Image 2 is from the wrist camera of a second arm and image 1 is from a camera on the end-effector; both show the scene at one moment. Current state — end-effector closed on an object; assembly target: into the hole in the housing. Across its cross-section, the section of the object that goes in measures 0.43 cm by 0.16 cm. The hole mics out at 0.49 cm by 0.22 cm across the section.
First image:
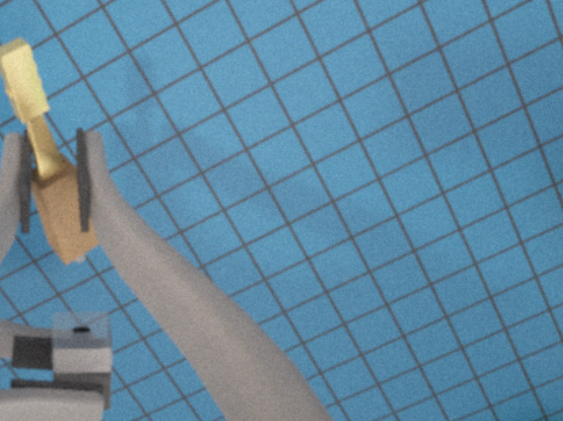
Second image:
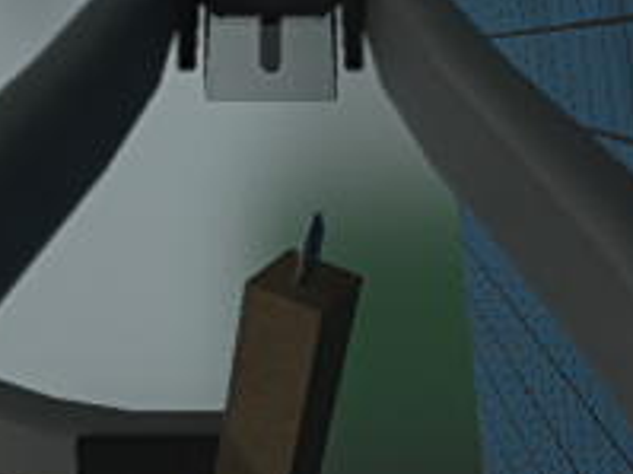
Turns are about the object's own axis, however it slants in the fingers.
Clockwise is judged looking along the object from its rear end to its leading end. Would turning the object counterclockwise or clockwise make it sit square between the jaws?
Clockwise

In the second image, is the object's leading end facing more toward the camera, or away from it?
Toward

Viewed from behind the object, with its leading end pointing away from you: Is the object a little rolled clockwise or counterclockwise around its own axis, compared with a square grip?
Counterclockwise

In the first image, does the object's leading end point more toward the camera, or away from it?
Away

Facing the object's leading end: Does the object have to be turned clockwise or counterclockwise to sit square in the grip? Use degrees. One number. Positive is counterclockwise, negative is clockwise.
28.8
